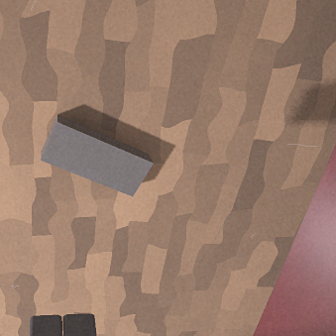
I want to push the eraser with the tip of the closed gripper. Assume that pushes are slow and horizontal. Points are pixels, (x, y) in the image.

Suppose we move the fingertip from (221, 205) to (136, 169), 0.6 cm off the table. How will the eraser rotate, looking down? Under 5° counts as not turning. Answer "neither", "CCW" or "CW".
neither
